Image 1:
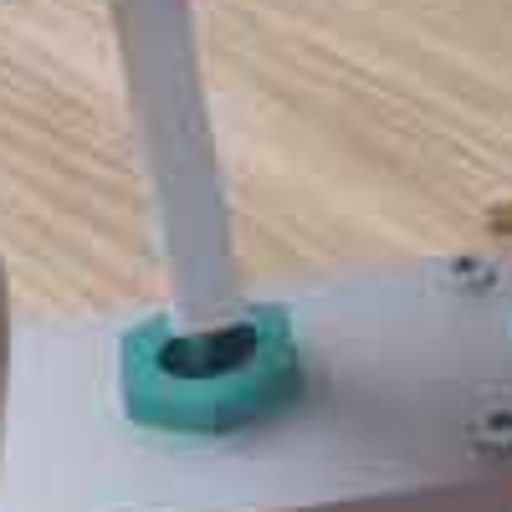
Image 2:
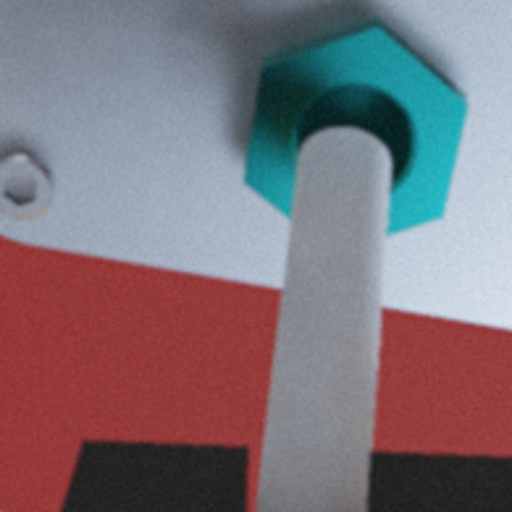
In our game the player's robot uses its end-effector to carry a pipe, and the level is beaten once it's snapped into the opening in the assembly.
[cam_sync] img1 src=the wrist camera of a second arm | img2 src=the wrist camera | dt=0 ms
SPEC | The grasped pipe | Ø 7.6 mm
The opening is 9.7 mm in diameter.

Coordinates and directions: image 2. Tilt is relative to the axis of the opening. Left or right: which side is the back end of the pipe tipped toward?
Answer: Left

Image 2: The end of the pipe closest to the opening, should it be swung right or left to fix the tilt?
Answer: It should be swung left.

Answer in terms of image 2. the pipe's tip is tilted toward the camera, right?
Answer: yes

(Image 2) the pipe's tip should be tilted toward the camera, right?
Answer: no

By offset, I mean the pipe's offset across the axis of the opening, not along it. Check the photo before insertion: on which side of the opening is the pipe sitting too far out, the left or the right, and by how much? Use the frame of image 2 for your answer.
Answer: The left, 0.9 mm

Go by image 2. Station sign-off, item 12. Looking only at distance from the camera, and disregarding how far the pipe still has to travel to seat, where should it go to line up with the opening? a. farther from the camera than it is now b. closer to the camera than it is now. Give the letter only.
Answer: b
